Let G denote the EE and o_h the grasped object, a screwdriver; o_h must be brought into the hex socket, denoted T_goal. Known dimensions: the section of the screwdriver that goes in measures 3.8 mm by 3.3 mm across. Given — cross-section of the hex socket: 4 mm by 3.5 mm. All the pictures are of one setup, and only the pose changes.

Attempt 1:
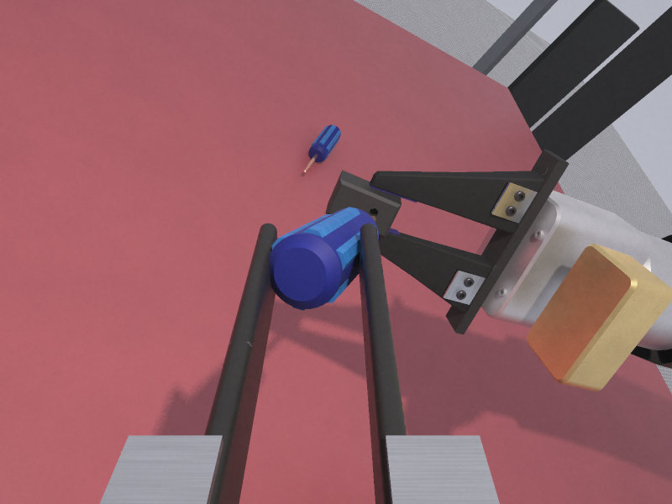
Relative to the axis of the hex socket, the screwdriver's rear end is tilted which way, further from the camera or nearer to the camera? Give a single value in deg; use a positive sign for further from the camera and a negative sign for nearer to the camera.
-12.6
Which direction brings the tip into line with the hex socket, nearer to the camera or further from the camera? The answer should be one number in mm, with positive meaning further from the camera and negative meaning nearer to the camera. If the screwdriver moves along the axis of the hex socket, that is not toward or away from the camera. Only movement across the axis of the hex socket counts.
-1.2
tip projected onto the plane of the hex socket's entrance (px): [372, 215]
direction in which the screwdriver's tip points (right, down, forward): [0.24, -0.19, 0.95]

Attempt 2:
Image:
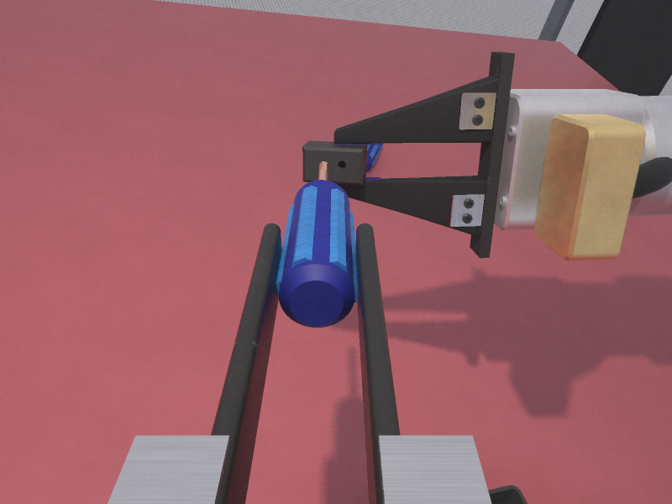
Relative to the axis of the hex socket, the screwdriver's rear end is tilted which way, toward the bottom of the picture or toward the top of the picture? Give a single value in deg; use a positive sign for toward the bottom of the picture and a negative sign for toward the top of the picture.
+6.8
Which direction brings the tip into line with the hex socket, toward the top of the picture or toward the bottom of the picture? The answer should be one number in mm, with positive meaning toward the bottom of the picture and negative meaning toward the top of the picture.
+6.4
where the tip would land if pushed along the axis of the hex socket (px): [335, 151]
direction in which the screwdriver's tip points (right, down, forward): [0.00, -0.48, 0.88]

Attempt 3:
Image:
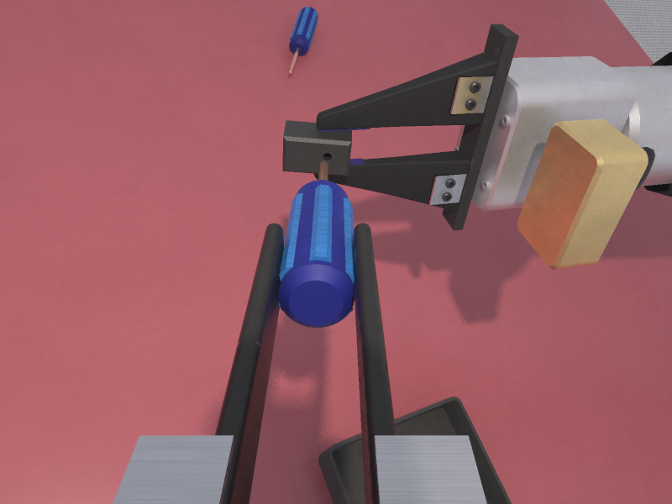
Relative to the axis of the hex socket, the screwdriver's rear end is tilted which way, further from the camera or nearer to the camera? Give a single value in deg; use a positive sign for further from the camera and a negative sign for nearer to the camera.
-11.0
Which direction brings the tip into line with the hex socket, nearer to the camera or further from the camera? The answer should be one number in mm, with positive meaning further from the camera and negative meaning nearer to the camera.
+0.1
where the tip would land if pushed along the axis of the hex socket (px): [324, 157]
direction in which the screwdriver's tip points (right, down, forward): [0.00, -0.48, 0.88]

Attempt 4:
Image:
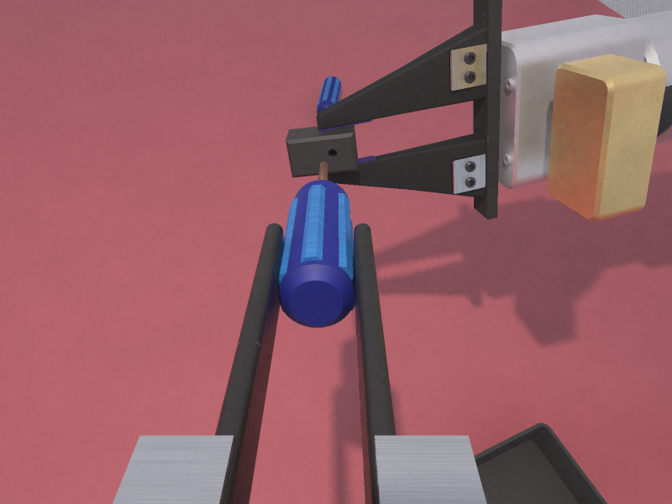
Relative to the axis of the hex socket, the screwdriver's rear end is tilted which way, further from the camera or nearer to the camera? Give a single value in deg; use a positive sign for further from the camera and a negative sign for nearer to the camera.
-1.7
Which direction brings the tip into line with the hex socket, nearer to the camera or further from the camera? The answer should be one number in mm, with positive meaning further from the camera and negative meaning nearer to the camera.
-3.5
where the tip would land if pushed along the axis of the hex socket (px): [324, 160]
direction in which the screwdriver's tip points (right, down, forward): [0.00, -0.48, 0.88]

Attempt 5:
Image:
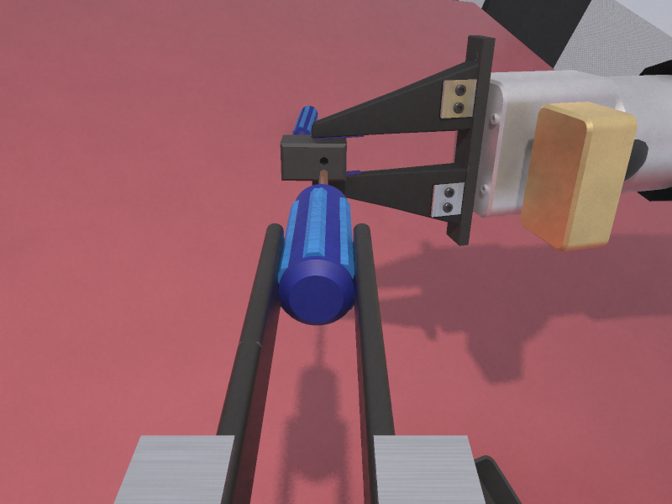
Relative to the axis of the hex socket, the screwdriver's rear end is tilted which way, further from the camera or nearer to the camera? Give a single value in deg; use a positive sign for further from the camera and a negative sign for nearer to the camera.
0.0
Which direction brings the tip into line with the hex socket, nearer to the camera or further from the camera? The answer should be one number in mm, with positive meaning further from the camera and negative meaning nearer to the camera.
-1.7
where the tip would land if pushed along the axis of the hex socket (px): [324, 165]
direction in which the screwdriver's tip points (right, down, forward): [0.00, -0.44, 0.90]

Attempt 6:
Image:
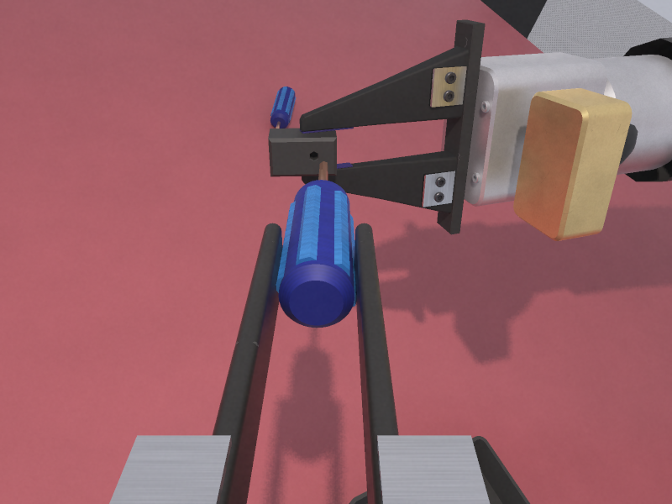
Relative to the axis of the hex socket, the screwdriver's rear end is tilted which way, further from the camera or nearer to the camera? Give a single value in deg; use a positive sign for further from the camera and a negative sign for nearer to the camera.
0.0
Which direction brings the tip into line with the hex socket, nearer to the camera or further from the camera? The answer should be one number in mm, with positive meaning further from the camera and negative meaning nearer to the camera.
-2.0
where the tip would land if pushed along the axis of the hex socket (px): [323, 160]
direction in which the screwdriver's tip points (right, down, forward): [0.00, -0.48, 0.88]
